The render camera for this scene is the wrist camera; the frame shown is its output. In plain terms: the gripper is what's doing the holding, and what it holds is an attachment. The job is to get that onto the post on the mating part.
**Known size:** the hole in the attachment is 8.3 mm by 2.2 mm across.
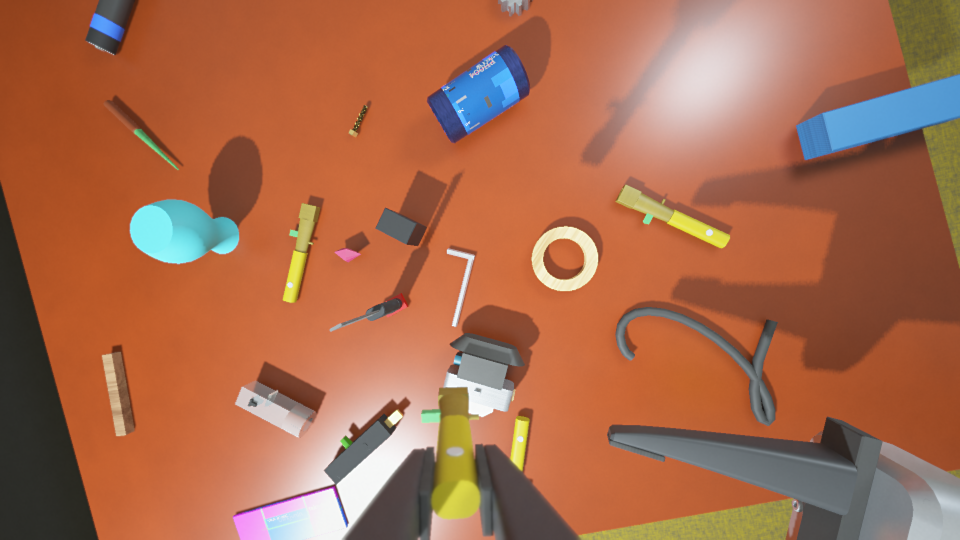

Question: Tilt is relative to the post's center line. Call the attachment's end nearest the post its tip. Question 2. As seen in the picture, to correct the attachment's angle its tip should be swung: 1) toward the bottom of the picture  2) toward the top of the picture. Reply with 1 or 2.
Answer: 2
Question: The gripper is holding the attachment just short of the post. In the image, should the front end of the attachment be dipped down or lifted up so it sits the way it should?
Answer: up
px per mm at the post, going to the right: 1.8
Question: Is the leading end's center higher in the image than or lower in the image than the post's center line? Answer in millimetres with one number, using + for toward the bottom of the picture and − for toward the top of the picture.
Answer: 23.2
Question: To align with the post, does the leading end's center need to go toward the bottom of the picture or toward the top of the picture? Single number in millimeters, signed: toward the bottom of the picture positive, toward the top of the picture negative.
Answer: -23.2
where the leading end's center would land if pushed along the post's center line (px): (462, 374)
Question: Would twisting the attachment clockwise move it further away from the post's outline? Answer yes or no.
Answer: Yes
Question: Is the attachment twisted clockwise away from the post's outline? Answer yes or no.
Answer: Yes
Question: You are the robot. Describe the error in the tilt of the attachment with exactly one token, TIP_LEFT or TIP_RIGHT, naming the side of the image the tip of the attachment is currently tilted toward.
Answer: TIP_LEFT
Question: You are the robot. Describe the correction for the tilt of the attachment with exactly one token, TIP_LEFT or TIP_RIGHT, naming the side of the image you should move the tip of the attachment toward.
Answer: TIP_RIGHT
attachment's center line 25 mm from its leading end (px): (454, 413)
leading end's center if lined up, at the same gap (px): (305, 338)
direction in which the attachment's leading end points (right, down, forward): [-0.07, 0.06, 1.00]
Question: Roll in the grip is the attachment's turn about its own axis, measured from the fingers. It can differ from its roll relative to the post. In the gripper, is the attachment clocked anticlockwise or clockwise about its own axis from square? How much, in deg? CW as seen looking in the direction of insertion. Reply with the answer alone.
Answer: 0°
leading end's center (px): (453, 394)
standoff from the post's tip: 27.3 mm
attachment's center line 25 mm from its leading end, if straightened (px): (441, 419)
